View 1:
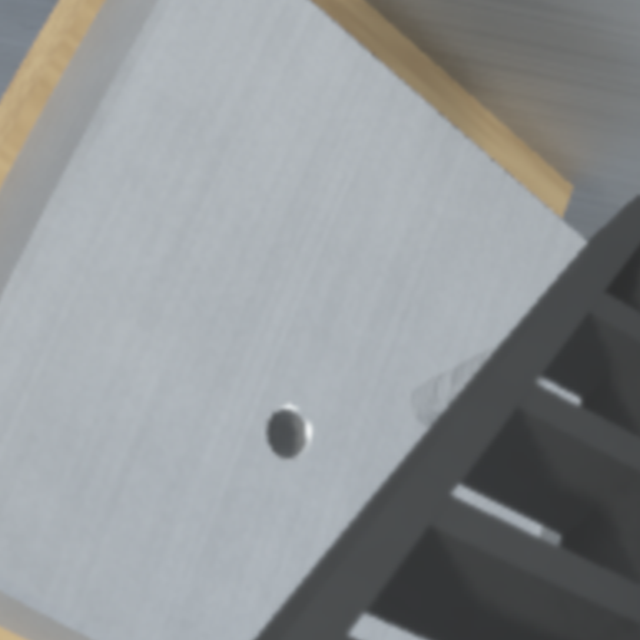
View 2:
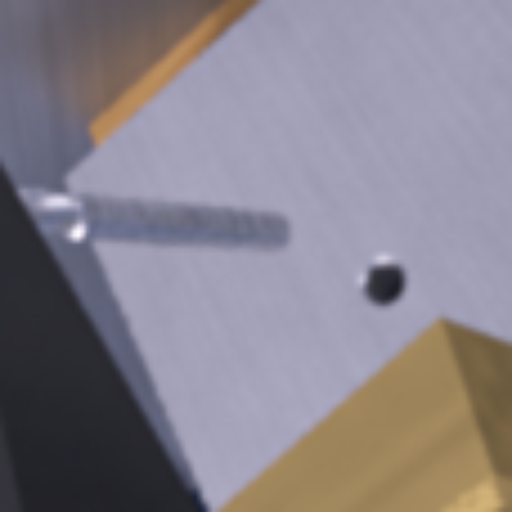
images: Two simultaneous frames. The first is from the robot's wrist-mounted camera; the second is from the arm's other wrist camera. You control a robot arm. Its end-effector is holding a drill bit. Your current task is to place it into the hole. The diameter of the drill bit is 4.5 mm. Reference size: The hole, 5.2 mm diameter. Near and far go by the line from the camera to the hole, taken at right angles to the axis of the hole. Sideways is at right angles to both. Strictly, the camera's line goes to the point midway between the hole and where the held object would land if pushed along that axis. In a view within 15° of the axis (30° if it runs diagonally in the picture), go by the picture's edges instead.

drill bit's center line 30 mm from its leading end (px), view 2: (43, 213)
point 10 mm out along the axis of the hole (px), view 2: (339, 263)
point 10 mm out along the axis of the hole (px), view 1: (347, 425)
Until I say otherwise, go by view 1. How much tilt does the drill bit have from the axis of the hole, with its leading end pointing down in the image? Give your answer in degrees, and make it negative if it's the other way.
8
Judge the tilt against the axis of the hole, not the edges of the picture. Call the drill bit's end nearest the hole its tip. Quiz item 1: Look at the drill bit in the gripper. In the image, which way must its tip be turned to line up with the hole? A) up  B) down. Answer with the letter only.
A
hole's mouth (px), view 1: (289, 433)
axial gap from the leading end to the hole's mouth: 22.3 mm
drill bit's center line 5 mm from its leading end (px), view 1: (454, 394)
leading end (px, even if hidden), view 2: (277, 233)
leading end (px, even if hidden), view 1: (429, 406)
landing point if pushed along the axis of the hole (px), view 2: (379, 277)
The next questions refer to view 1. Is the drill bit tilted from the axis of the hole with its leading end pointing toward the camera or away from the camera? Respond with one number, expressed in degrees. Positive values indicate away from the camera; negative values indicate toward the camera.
13
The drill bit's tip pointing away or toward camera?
away
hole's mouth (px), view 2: (382, 282)
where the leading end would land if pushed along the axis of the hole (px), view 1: (291, 426)
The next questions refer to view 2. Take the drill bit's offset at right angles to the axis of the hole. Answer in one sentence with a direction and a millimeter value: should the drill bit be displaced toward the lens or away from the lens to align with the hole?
It should be displaced 0.7 mm toward the lens.
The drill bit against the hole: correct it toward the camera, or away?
toward the camera
